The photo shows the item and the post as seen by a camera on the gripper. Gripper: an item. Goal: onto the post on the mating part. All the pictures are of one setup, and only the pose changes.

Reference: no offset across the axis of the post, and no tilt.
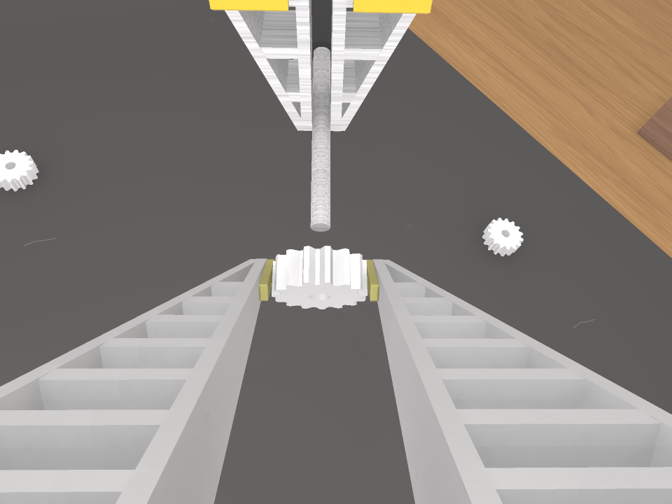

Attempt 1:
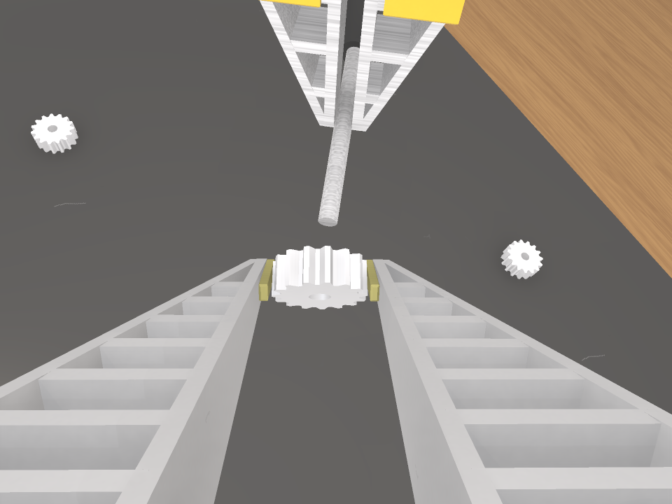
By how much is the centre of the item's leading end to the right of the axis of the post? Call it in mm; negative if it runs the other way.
-0.2
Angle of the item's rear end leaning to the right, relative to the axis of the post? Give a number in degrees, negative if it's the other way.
8
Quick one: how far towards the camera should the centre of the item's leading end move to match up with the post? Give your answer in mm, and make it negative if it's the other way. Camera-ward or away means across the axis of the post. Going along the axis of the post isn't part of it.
-1.7
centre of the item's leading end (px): (320,263)
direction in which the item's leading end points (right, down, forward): [0.00, -0.93, 0.37]
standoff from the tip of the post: 12.7 mm

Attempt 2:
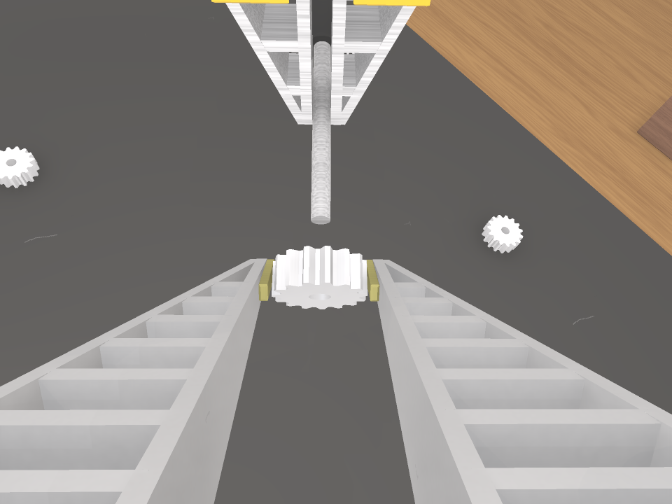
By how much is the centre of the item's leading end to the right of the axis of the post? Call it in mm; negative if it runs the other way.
-0.1
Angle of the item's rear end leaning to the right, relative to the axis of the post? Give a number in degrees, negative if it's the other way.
0
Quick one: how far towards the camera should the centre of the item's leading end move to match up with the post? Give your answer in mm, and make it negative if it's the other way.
0.1
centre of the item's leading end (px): (320,263)
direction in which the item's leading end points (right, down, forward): [0.00, -0.93, 0.37]
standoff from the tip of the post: 12.2 mm

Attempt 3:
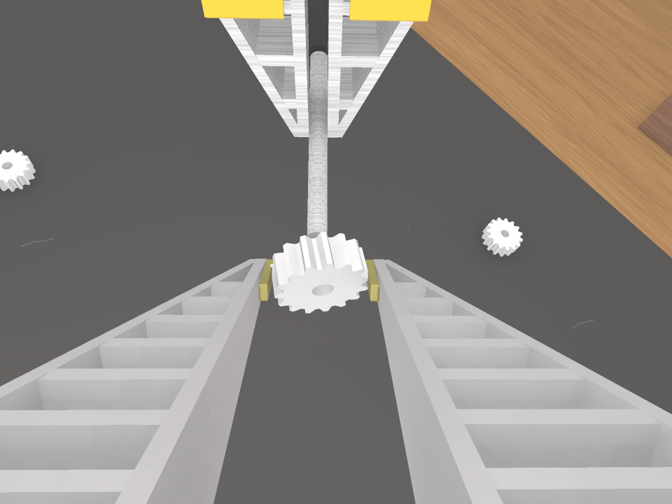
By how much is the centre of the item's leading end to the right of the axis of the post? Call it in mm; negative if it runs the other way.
0.0
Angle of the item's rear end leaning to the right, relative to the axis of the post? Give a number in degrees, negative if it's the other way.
10
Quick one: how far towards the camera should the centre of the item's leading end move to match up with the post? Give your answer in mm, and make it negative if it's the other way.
0.1
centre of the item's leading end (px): (316,259)
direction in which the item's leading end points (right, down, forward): [-0.19, -0.82, 0.54]
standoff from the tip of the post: 6.7 mm
